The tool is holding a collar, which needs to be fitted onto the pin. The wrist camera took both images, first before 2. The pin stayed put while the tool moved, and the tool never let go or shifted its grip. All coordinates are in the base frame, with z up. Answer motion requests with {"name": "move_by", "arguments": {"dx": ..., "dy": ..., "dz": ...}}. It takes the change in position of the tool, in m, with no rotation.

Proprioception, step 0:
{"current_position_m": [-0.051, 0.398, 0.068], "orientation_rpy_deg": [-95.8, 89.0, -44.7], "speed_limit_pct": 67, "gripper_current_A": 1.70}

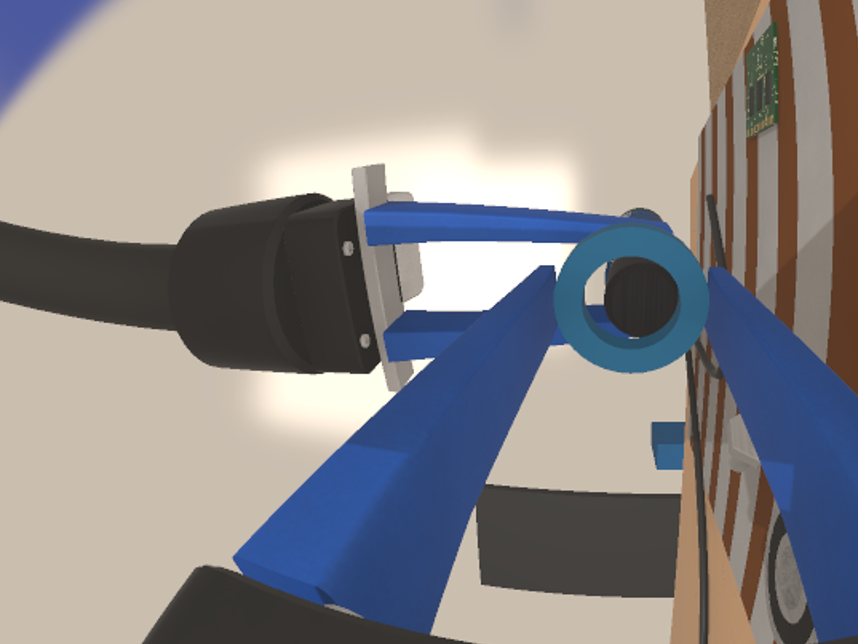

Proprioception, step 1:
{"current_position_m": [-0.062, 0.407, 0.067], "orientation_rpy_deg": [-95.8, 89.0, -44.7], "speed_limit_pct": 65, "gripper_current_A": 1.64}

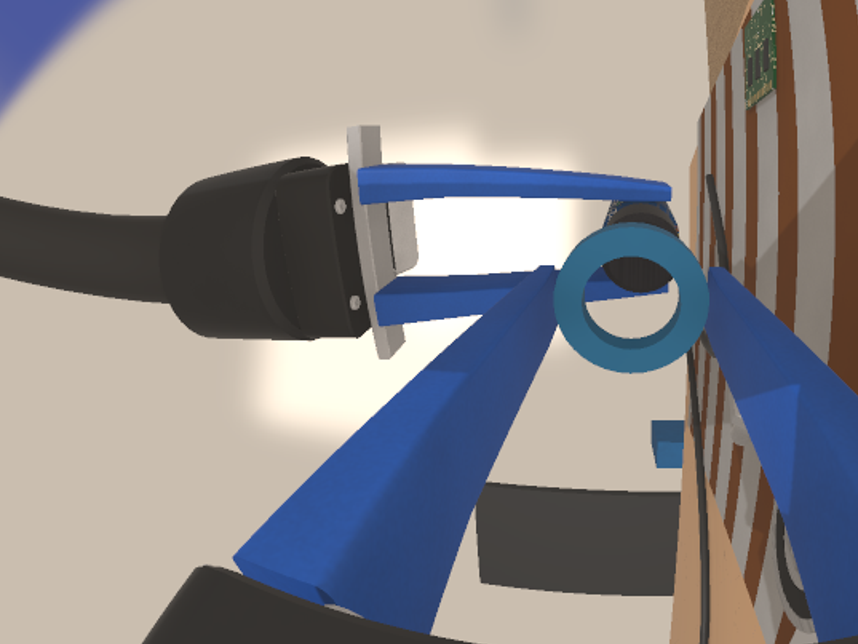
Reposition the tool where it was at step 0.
{"name": "move_by", "arguments": {"dx": 0.011, "dy": -0.009, "dz": 0.001}}
